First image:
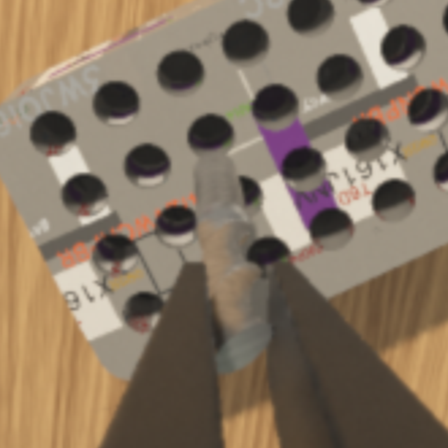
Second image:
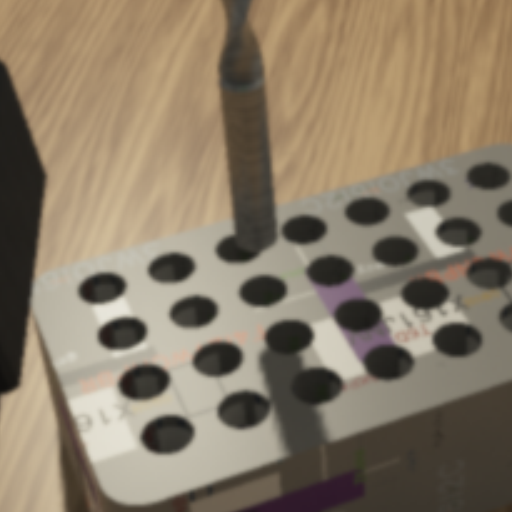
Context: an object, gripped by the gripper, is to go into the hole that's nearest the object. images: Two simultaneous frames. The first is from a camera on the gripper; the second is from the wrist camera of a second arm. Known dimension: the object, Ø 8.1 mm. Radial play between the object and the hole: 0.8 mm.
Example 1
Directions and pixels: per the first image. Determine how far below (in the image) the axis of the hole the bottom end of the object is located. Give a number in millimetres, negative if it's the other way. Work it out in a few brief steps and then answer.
Leading end at [214, 171], hole at [211, 136]
Gap along the axis ≈ 15.8 mm
Pushed straight in, it lands at [211, 153]
Its miss has a component of 16.5 px toward the bottom of the picture
Scale that way ≈ 4.82 px/mm
Offset = 16.5 / 4.82 = 3.4 mm
Final answer: 3.4
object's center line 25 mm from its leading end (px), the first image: [220, 207]
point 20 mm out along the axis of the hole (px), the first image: [214, 158]
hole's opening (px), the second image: [263, 290]
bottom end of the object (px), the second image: [256, 240]
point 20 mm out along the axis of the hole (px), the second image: [256, 211]
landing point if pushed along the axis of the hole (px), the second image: [262, 302]
